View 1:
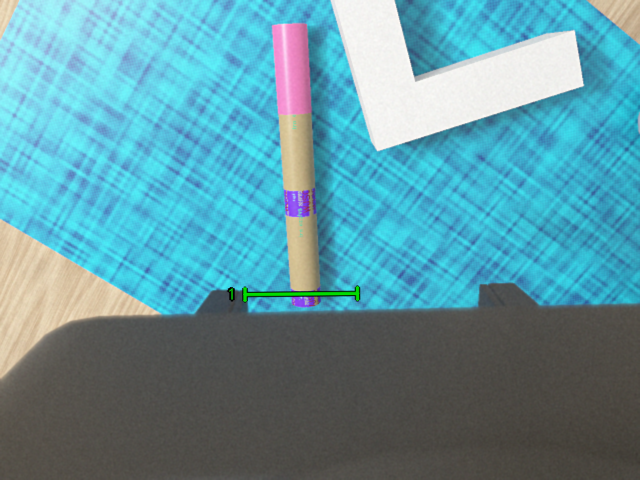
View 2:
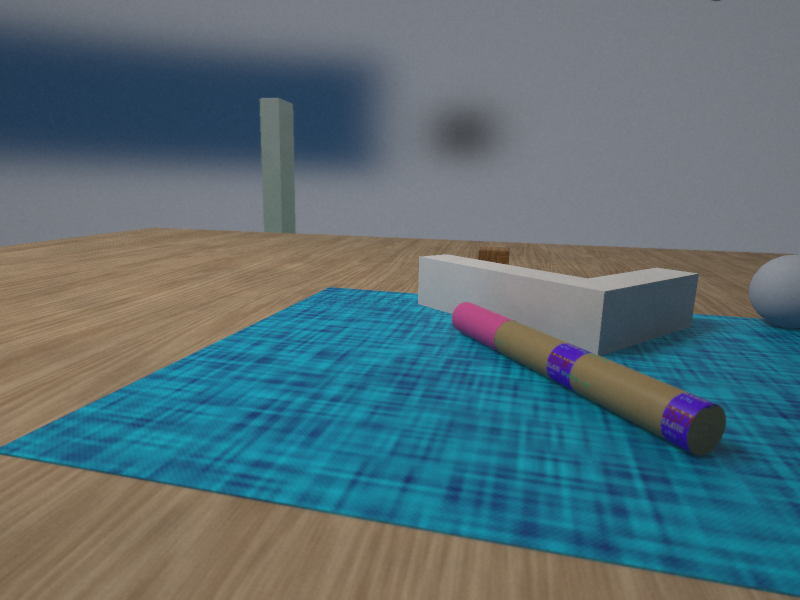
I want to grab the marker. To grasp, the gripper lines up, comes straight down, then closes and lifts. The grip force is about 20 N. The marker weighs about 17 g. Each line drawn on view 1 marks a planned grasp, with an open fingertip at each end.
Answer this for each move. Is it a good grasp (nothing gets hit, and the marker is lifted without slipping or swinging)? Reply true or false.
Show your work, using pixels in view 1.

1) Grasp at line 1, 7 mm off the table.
Open fingertips: (245, 294) and (357, 293)
Way in: clear.
The fingers overlap it by 9 mm from their tips.
Width at the pads: 15 mm
Once gripped, the pads press on it head-on.
Weight: about 17 g
Center of mass: (298, 173), 67 mm horizontally from the middle of where it's gripped
The pads can hold that.
Answer: true
